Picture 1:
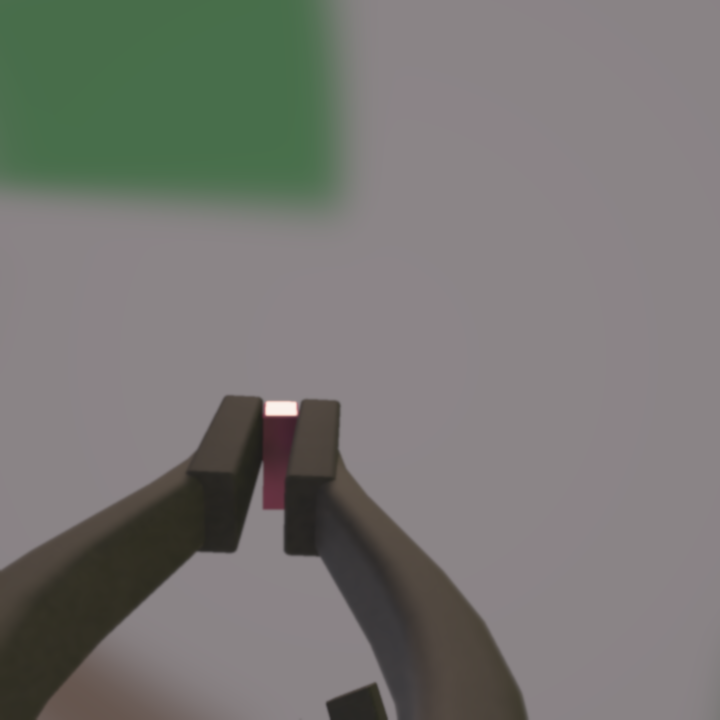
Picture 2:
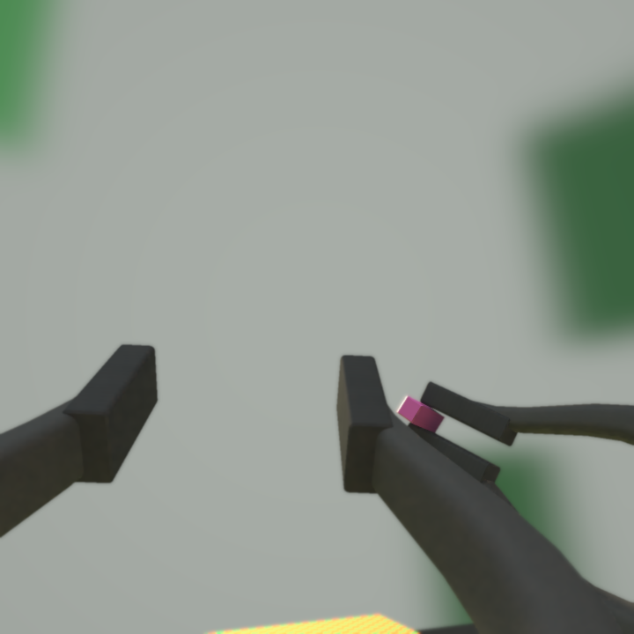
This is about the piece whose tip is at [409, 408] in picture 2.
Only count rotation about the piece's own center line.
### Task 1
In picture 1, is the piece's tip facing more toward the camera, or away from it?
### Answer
Away
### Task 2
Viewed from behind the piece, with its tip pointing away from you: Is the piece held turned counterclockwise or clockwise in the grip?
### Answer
Counterclockwise
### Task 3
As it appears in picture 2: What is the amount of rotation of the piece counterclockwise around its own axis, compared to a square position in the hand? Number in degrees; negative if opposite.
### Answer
-7
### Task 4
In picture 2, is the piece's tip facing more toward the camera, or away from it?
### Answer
Toward
